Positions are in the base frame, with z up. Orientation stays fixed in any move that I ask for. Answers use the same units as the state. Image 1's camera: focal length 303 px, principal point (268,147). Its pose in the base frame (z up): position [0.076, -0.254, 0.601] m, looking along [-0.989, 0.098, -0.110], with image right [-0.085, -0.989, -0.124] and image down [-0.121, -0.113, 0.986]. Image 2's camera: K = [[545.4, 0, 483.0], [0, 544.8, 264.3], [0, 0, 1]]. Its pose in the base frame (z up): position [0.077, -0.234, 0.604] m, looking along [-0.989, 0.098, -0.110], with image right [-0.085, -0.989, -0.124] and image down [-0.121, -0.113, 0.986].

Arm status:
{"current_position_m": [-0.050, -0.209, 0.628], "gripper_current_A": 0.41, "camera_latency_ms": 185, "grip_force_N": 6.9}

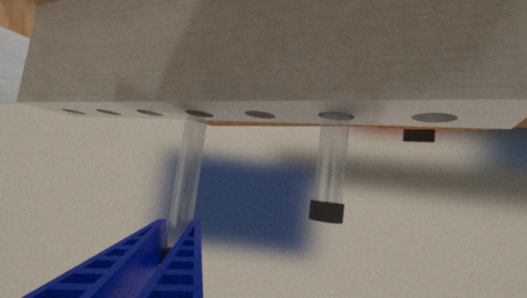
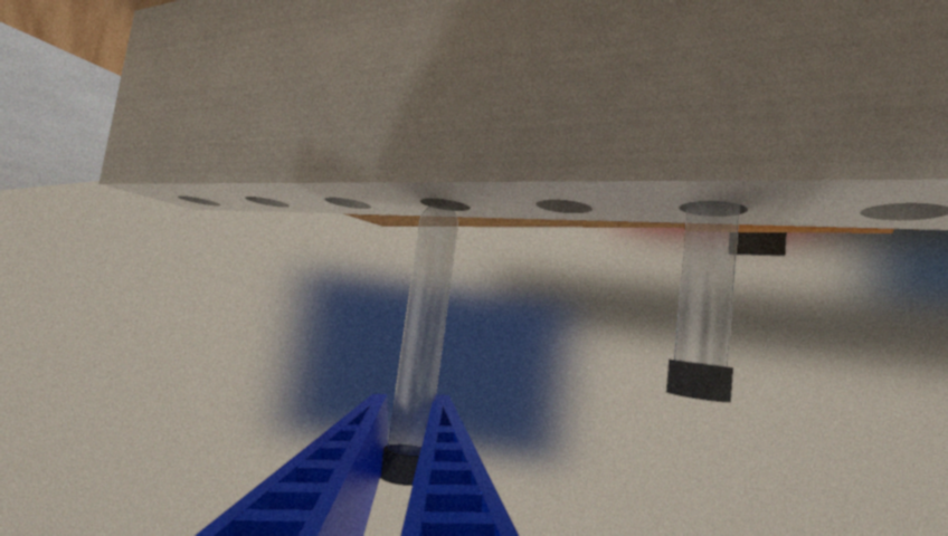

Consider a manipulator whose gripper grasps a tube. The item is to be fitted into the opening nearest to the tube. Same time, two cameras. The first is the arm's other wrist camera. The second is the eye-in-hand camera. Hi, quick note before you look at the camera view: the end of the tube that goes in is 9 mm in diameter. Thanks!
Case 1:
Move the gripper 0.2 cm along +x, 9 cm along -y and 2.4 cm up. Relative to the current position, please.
[0.002, -0.090, 0.024]

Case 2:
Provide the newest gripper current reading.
0.41 A
